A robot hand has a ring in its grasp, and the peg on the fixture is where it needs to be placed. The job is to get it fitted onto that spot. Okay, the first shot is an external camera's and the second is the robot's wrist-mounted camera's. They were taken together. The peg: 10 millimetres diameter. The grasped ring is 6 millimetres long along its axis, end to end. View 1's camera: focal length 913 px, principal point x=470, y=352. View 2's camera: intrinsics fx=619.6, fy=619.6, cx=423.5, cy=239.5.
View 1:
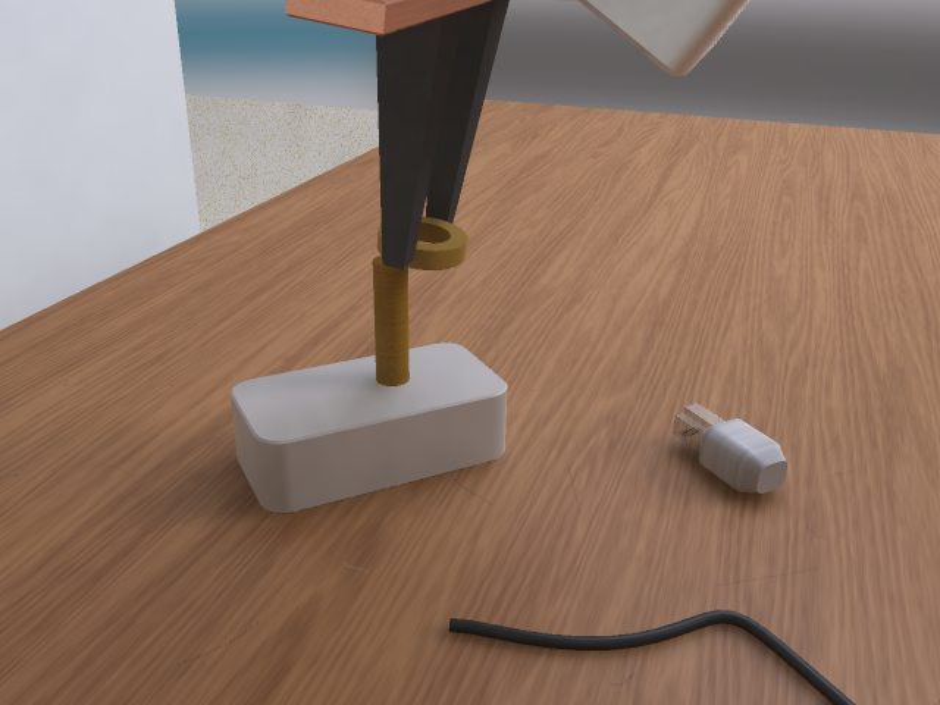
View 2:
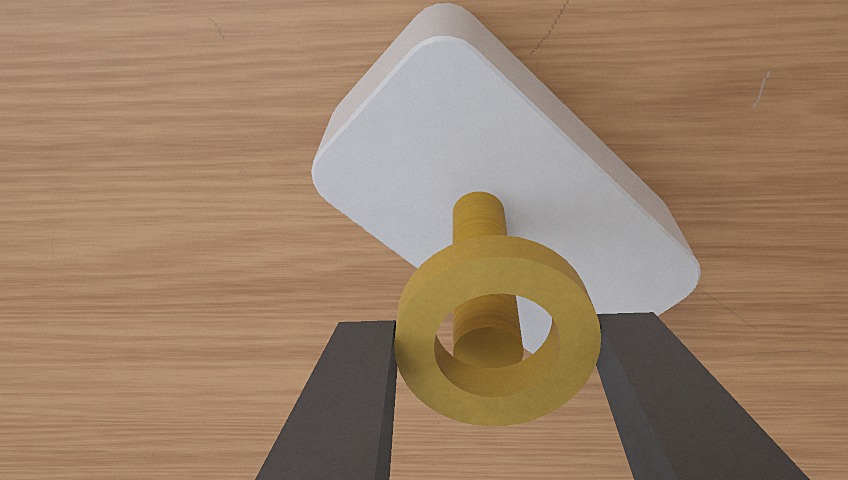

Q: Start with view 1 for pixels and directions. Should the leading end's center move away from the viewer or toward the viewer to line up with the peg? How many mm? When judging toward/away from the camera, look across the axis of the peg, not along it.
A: Away, 4 mm
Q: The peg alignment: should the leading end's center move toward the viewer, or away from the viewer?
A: Away
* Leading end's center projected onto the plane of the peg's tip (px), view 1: x=421, y=264
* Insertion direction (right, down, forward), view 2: [0.04, -0.56, 0.83]
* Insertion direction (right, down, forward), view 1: [-0.02, 0.91, 0.42]
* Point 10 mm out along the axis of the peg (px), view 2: x=491, y=408
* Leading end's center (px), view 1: x=421, y=252
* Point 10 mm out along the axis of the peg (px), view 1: x=389, y=226
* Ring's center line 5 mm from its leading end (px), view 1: x=423, y=235
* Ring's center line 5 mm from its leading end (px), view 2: x=496, y=343
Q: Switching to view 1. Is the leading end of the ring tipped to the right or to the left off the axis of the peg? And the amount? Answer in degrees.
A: Left, 6.8°
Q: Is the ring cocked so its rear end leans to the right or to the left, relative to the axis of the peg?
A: Right
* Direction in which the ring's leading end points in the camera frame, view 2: [0.02, -0.44, 0.90]
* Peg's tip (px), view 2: x=488, y=353
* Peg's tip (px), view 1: x=390, y=260
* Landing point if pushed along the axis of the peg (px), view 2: x=491, y=301
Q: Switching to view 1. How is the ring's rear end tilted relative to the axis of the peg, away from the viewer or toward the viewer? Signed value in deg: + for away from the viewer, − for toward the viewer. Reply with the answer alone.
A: -4.4
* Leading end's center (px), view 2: x=492, y=320
